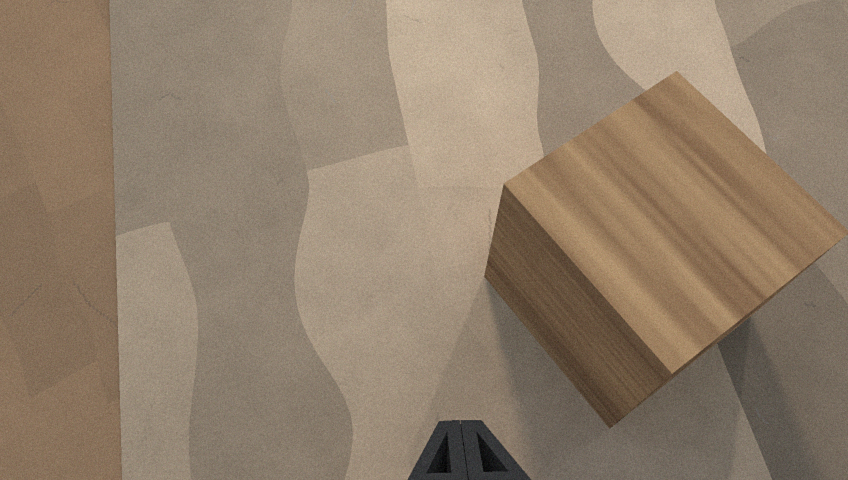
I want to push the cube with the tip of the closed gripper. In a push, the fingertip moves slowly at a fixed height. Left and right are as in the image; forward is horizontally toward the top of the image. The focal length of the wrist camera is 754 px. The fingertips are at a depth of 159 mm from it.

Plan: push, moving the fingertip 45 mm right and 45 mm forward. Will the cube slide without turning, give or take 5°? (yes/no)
yes

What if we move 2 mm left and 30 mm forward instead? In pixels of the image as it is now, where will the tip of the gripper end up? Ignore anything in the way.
(447, 306)
